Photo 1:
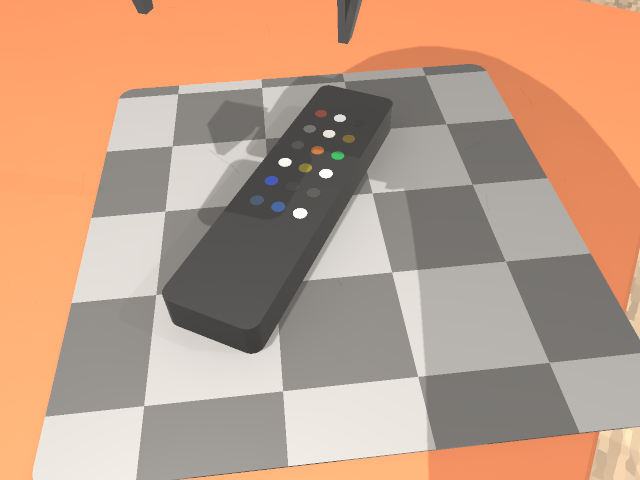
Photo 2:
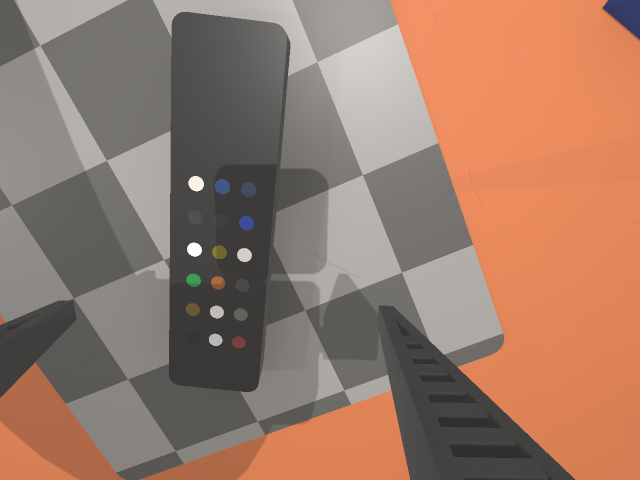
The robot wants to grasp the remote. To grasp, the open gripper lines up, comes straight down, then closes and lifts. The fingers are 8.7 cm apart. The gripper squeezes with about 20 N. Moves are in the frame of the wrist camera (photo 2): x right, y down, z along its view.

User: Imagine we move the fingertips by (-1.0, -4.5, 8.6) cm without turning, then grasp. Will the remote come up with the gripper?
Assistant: Yes
